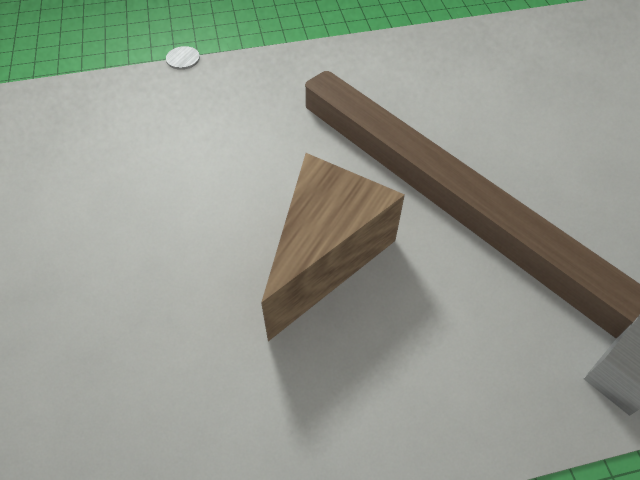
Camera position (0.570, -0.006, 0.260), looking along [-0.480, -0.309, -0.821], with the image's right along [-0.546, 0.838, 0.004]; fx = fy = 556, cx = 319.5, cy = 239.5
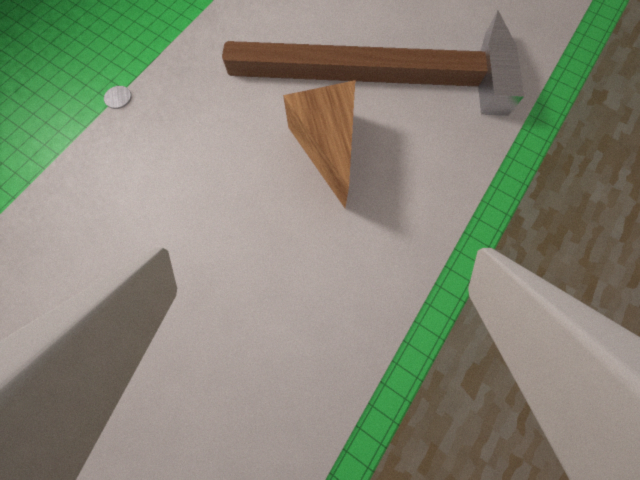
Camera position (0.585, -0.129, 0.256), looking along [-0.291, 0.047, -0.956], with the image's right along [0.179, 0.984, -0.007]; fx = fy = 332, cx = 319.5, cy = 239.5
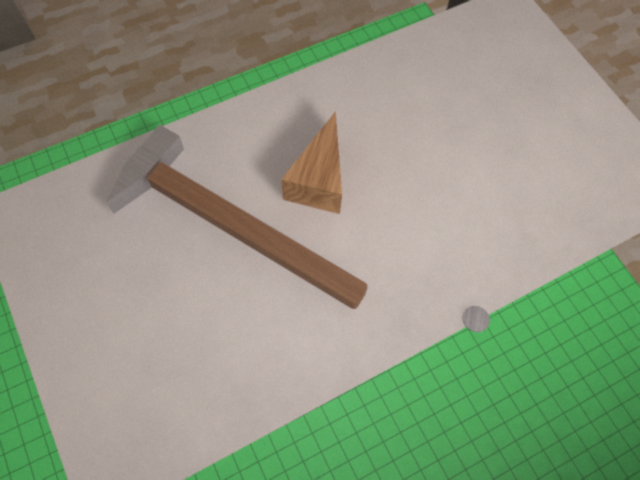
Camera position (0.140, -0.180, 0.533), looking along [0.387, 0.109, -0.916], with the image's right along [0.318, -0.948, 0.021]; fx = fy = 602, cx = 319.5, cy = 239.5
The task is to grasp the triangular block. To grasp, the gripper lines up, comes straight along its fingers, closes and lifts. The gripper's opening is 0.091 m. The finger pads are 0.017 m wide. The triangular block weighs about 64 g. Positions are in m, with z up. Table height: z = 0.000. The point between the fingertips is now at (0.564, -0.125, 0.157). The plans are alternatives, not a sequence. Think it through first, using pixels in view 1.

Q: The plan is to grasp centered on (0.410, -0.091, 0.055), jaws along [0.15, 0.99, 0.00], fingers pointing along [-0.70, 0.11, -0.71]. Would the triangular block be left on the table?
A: Open fingertips: (283, 132) and (426, 227)
Their height above the table: 0.055 m
Way in: clear.
Between the pads: nothing. They close 0.010 m short of it.
Answer: Yes

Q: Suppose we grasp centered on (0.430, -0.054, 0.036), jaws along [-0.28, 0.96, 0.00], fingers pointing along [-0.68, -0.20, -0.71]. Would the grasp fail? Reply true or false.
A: Open fingertips: (302, 239) and (488, 285)
Their height above the table: 0.036 m
Way in: a finger hits the triangular block at (285, 261).
Answer: true
